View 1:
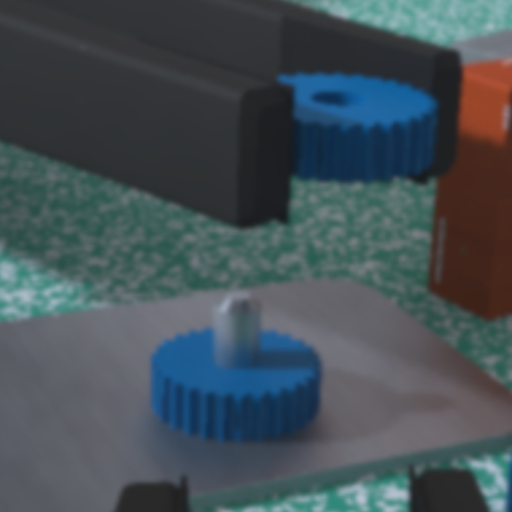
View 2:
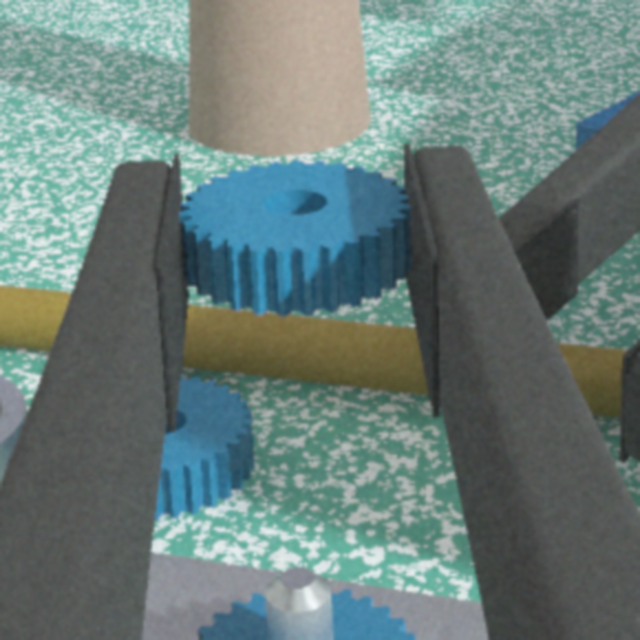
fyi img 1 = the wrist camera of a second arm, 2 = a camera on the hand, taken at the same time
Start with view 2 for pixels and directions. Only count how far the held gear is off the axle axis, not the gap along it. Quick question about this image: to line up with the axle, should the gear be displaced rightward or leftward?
It should be displaced leftward.
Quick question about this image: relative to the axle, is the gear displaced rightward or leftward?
It's displaced rightward.
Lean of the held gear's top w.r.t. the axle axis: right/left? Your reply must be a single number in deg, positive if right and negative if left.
0
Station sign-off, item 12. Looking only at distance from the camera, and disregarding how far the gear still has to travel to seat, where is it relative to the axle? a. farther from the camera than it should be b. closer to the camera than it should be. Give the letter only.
a
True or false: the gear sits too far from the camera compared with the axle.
True
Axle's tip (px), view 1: (238, 295)
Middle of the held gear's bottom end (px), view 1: (335, 153)
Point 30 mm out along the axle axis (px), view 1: (243, 85)
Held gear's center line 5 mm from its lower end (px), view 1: (337, 114)
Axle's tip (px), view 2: (297, 577)
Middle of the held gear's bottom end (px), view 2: (297, 263)
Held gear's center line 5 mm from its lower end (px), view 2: (296, 220)
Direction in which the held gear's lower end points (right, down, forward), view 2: [0.03, 0.96, 0.29]
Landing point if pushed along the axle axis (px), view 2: (307, 471)
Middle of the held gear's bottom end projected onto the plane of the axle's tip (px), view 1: (325, 340)
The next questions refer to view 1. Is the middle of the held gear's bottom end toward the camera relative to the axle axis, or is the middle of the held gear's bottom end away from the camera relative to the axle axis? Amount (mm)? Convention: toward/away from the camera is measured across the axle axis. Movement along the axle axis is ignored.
Toward, 15 mm
